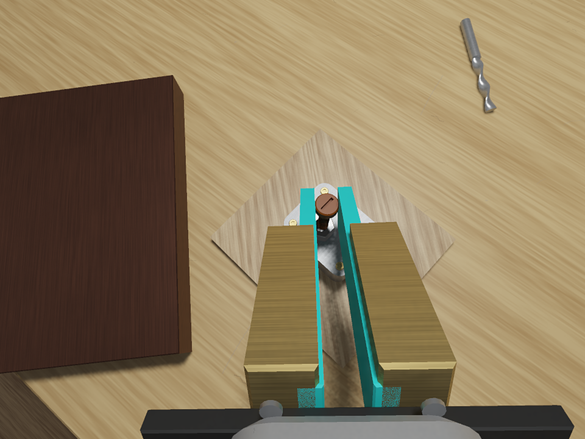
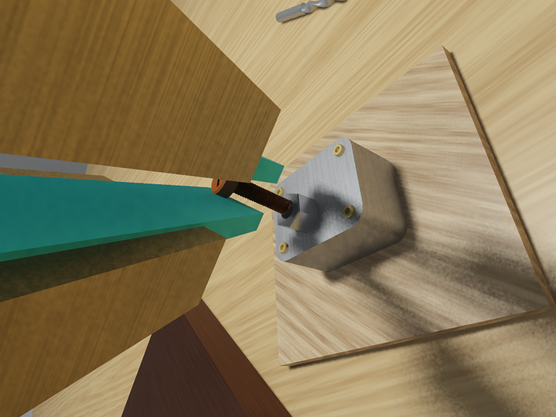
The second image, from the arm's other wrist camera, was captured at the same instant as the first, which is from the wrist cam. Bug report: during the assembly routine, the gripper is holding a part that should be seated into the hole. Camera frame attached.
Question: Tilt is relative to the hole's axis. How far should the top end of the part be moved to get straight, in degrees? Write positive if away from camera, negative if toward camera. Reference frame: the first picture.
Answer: -5°
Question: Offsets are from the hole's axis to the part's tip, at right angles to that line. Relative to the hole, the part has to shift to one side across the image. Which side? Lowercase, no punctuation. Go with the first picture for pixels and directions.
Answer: left
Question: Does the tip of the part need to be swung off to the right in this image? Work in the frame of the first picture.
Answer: Yes.
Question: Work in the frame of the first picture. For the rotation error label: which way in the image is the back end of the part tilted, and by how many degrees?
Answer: Right, 3°
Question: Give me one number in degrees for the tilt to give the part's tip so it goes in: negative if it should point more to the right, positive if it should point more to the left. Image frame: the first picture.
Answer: -3°
